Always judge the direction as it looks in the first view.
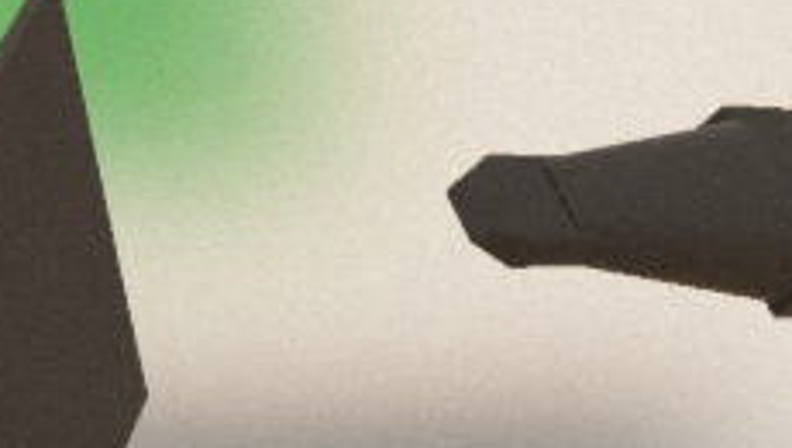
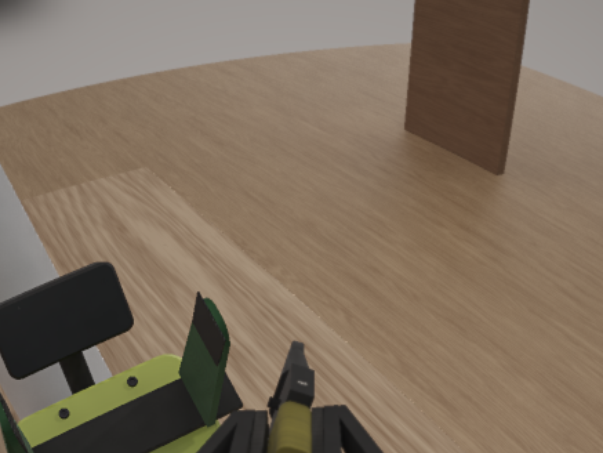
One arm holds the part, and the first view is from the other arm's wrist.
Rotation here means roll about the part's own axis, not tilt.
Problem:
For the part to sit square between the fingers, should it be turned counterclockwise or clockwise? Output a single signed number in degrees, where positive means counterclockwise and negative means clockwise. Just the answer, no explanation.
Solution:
-22.4
